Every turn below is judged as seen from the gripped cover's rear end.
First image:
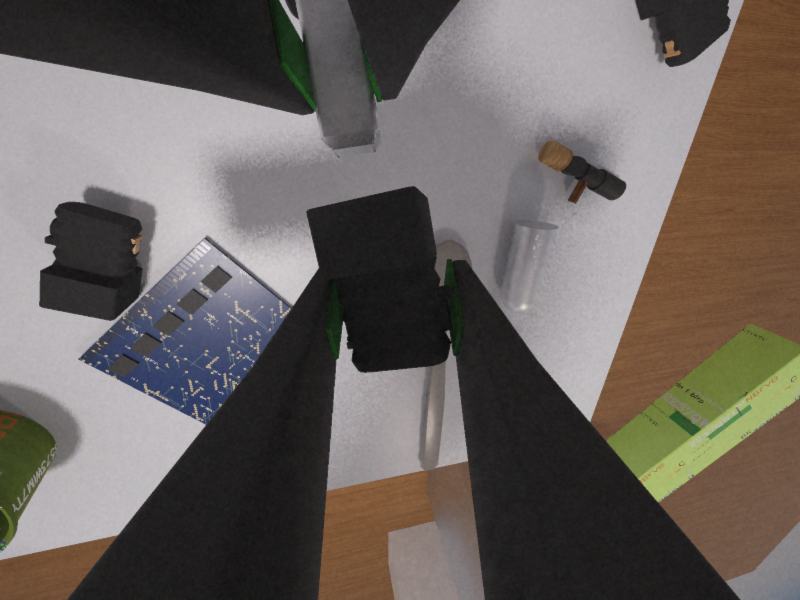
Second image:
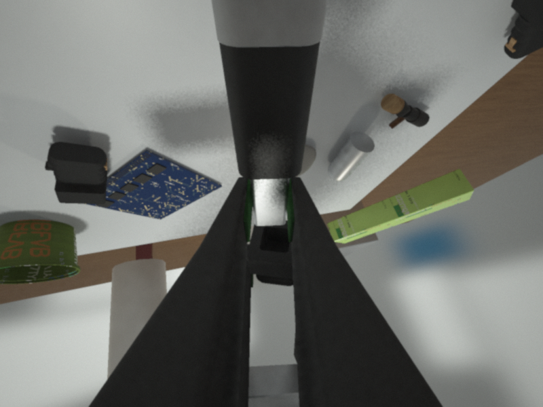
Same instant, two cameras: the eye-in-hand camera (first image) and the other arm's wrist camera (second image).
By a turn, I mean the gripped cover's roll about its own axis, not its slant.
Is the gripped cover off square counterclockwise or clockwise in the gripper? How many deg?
12° counterclockwise
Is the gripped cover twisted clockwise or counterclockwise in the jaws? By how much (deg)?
12° counterclockwise
